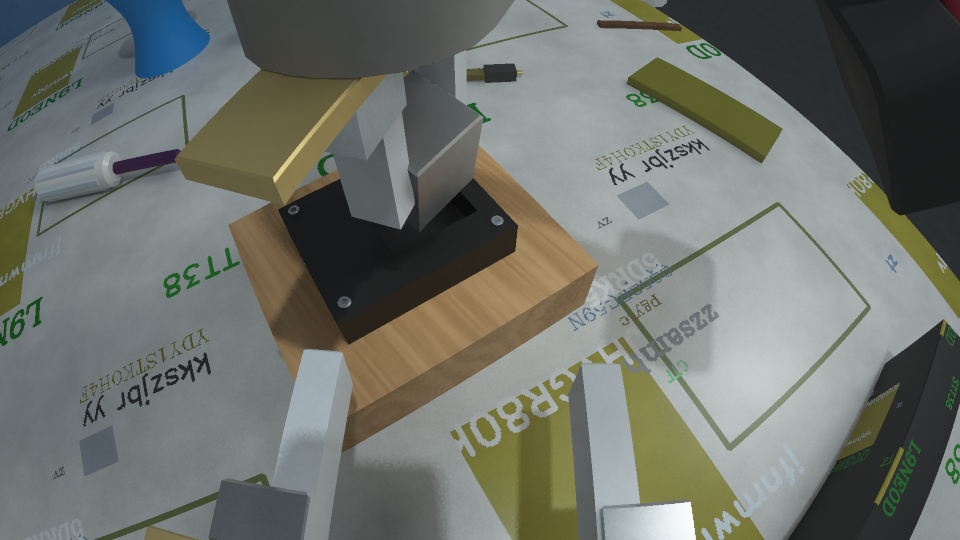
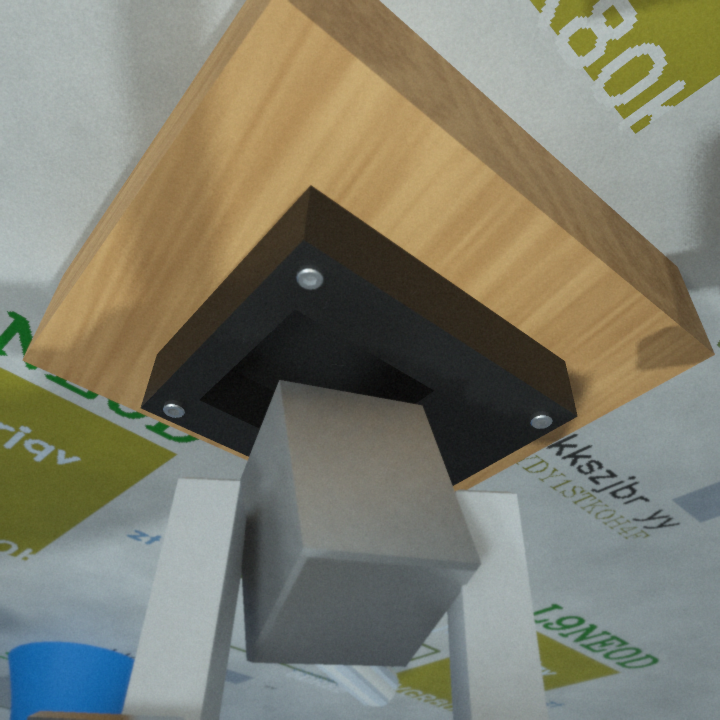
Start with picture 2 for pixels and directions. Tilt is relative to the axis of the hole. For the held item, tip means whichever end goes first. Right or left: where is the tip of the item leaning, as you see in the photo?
left
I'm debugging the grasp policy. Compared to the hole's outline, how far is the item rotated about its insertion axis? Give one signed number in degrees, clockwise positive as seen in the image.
-17°
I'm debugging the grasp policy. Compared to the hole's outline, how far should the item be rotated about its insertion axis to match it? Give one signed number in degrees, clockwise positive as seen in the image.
17°
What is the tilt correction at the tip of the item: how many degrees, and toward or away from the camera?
11° toward the camera
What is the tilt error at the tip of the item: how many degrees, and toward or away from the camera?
11° away from the camera
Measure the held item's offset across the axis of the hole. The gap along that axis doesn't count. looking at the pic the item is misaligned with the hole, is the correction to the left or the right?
to the left
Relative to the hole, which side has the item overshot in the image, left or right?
Right
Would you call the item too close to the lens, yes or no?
Yes
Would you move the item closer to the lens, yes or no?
No
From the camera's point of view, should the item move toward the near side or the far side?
Toward the far side.
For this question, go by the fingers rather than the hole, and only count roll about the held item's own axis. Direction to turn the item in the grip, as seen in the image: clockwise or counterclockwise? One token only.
counterclockwise
